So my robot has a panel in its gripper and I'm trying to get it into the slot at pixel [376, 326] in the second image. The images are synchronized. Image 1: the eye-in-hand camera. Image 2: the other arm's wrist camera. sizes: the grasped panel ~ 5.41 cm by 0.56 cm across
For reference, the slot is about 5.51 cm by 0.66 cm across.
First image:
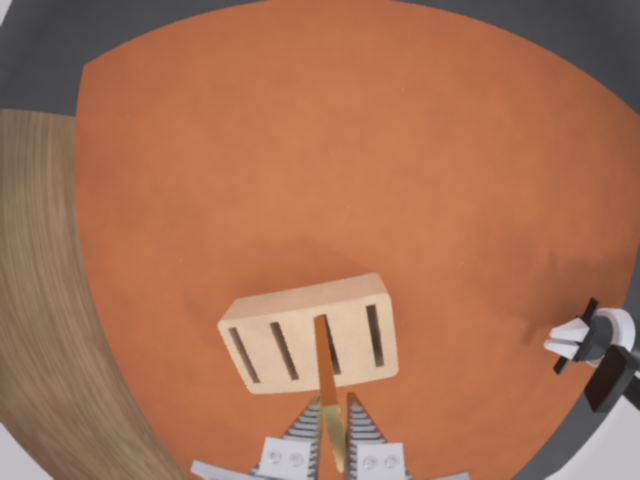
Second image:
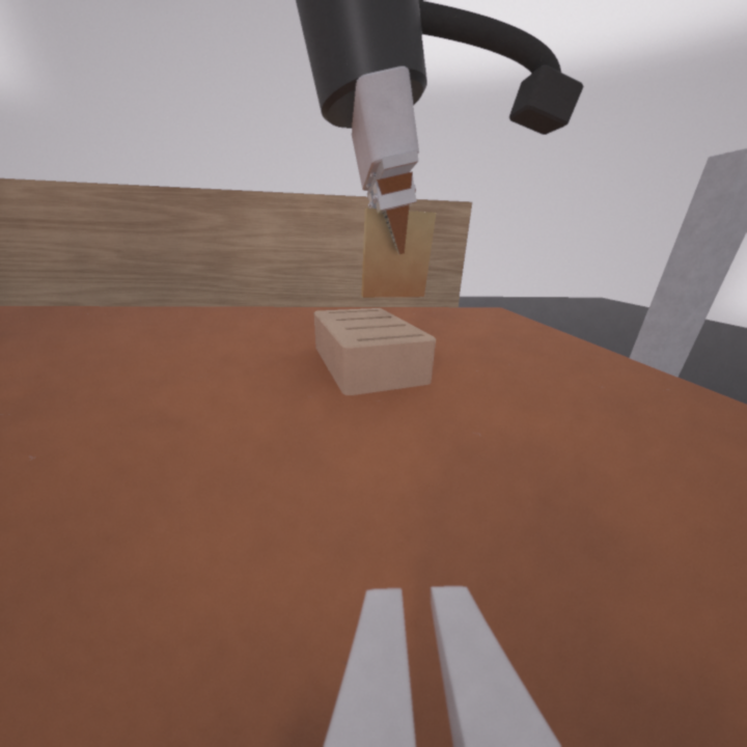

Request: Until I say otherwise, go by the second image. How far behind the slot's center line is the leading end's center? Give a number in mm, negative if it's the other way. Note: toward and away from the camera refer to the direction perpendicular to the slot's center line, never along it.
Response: +5
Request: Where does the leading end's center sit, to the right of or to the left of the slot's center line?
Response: right
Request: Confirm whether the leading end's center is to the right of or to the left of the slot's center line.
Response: right
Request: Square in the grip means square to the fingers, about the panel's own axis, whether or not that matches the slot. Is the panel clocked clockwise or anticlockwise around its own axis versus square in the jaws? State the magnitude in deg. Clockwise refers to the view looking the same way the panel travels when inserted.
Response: 10° anticlockwise
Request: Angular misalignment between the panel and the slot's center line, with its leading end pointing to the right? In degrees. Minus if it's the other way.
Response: -2
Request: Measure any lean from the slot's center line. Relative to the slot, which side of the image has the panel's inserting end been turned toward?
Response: Left
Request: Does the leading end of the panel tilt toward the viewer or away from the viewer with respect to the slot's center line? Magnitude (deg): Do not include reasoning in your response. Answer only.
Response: 6° away
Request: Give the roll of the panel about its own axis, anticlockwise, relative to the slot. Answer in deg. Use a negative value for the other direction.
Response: -4
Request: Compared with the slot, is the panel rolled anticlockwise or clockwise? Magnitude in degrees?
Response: 4° clockwise
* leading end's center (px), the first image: x=325, y=354
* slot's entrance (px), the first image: x=329, y=347
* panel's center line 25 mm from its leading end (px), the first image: x=329, y=383
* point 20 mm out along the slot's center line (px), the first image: x=329, y=366
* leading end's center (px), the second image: x=393, y=296
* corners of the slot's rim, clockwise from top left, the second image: x=344, y=327, x=404, y=323, x=407, y=325, x=346, y=329
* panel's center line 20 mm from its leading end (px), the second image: x=395, y=271
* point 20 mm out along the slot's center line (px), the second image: x=377, y=303
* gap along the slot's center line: 25 mm
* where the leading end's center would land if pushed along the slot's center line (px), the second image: x=391, y=325
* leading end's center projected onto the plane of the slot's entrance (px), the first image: x=326, y=331
